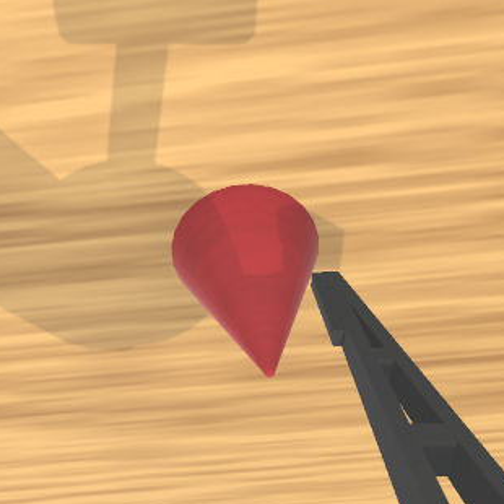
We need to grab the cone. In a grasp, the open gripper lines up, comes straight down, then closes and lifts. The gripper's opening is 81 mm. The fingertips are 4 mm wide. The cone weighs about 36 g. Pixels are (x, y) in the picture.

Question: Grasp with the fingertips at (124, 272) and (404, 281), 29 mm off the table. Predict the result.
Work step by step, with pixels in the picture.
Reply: Way in: clear.
The fingers overlap it by 13 mm from their tips.
They meet a corner or a slope.
That's too steep for friction to hold.
Answer: It slips out as the fingers close.
